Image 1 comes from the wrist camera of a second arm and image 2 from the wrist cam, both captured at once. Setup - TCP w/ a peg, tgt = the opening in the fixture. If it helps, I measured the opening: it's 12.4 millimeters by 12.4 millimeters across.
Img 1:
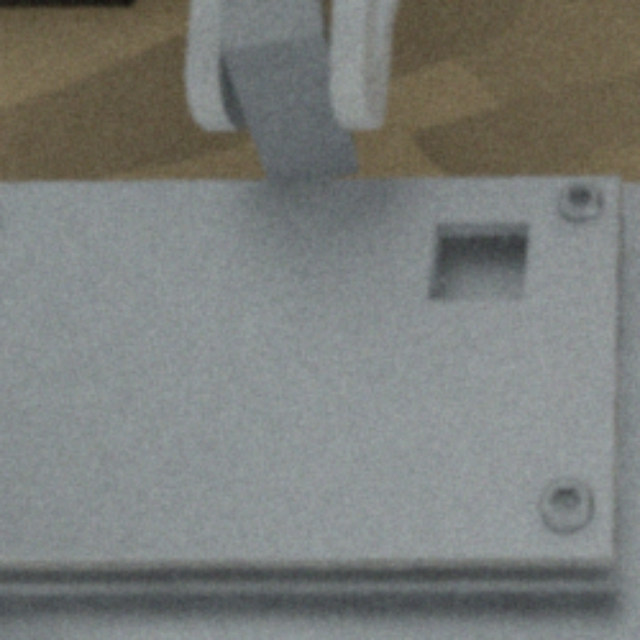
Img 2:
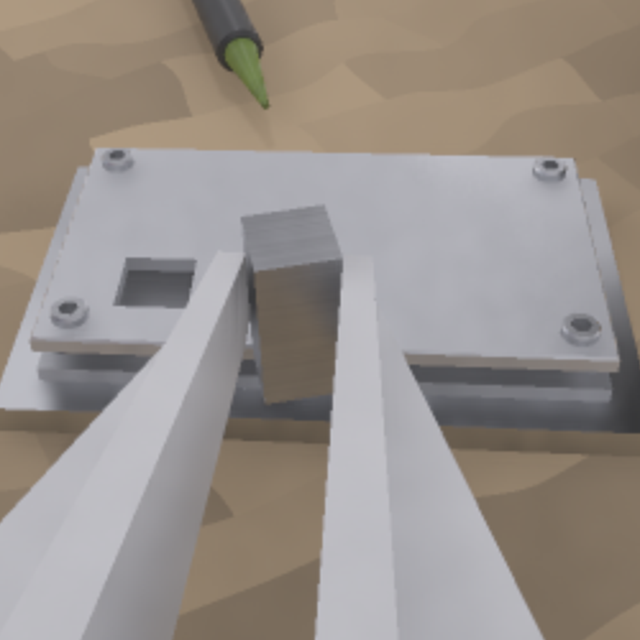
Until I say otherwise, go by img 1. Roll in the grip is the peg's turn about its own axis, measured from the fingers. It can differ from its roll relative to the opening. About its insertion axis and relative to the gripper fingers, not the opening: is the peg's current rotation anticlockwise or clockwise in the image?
anticlockwise
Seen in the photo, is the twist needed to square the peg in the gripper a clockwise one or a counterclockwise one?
It's a clockwise twist.
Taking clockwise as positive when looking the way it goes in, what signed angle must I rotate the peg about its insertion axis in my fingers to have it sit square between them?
14°
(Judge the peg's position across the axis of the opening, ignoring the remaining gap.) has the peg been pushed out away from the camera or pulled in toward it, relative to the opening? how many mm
pushed out away from the camera, 26.5 mm
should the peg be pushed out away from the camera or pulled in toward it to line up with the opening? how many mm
pulled in toward the camera, 26.5 mm
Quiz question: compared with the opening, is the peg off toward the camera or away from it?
Away from it
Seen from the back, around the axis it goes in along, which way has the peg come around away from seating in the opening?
Counterclockwise
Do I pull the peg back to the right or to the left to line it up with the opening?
right
